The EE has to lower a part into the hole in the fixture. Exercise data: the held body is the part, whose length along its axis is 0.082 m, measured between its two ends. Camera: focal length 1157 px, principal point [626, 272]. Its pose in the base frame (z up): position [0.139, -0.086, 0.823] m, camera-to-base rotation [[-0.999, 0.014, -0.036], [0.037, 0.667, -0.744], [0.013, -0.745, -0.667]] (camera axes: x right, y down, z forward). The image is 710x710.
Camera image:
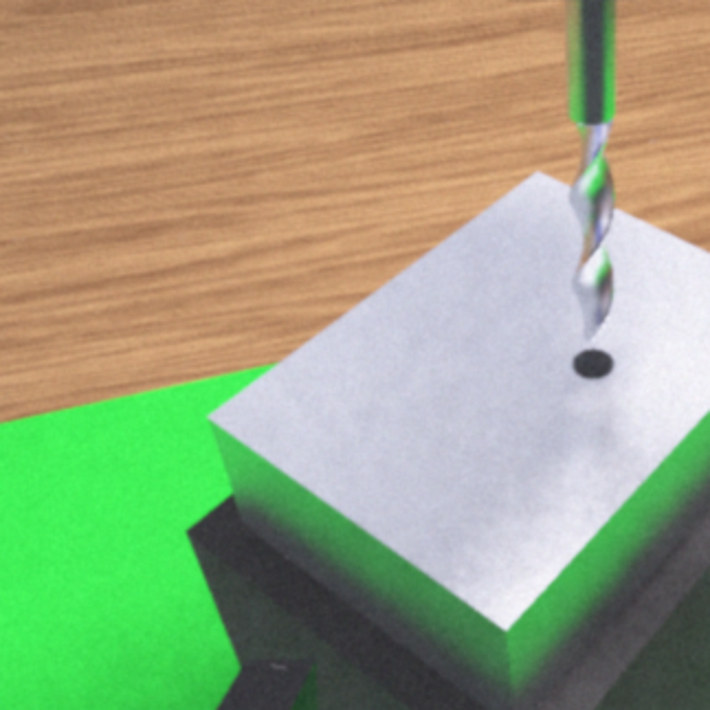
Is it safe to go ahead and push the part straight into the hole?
Yes. It's lined up and straight, so guide it straight in.
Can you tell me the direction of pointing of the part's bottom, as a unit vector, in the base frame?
[0.00, 0.00, -1.00]
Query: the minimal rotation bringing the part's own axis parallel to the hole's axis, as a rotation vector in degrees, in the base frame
[0, 0, 0]
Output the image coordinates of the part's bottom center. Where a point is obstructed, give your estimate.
[592, 327]
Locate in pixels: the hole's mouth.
[593, 363]
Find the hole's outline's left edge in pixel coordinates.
[572, 364]
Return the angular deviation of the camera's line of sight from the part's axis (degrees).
46
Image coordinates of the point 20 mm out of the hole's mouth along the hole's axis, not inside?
[592, 283]
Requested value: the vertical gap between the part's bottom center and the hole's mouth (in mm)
9.5
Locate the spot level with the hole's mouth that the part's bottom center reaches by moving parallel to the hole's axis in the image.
[593, 363]
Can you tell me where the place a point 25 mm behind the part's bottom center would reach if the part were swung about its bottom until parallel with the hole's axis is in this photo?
[592, 218]
